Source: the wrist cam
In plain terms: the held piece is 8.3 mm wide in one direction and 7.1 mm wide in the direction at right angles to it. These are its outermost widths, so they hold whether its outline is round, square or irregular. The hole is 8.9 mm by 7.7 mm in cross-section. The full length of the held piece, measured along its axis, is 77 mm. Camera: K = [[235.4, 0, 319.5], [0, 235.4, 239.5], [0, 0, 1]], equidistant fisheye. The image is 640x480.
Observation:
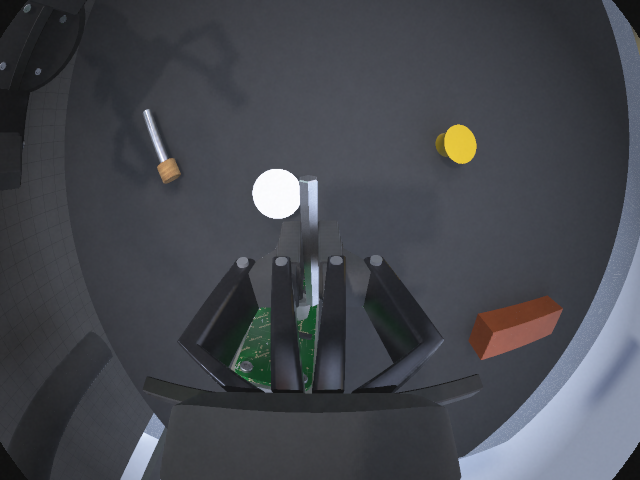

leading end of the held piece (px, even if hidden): (312, 301)
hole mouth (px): (299, 298)
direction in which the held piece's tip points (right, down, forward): [0.00, 0.80, 0.60]
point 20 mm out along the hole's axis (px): (305, 270)
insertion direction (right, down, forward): [-0.22, 0.92, 0.33]
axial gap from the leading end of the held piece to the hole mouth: 1.4 mm
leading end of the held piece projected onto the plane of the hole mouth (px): (312, 303)
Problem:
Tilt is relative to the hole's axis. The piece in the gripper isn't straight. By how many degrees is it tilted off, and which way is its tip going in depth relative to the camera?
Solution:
19°, tip away from the camera
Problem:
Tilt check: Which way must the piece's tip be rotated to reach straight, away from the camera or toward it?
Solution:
The tip must be rotated 19° toward the camera.
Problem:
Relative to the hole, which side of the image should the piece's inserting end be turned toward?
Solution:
Left
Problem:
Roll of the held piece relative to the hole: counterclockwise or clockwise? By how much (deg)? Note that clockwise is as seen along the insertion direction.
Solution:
Unclear from this view: somewhere between 19 deg clockwise and 13 deg counterclockwise. A closer look or another angle would help.
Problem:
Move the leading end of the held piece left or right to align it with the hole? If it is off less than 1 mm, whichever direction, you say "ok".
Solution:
left
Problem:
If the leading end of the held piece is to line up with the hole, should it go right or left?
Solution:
left
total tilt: 22 deg
